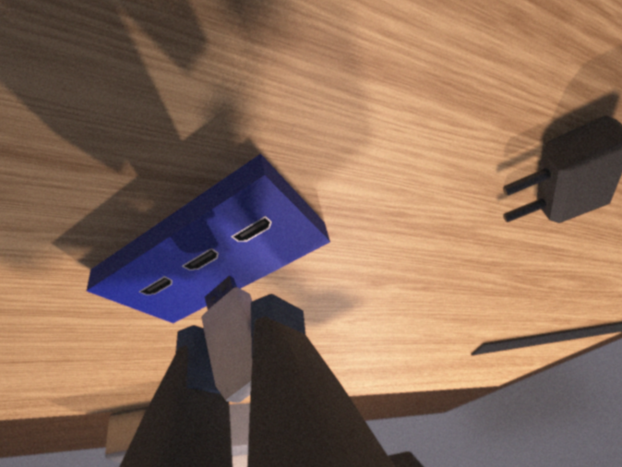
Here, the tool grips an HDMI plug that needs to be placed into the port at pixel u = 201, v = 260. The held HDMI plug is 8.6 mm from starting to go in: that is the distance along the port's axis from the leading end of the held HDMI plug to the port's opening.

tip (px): (220, 287)
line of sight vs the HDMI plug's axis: 48°
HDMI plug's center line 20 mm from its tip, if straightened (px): (223, 334)
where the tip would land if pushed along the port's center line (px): (219, 269)
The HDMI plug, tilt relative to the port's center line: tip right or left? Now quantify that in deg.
9° left
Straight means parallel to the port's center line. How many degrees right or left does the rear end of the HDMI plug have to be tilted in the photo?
9° left.
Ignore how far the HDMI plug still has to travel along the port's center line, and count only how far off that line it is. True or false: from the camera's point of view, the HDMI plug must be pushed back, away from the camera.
False
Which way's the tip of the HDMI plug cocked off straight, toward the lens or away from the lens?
Away
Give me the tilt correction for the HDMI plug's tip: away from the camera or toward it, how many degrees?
Toward the camera, 10°
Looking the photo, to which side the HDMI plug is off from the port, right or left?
Right
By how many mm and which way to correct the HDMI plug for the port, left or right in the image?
6.7 mm left
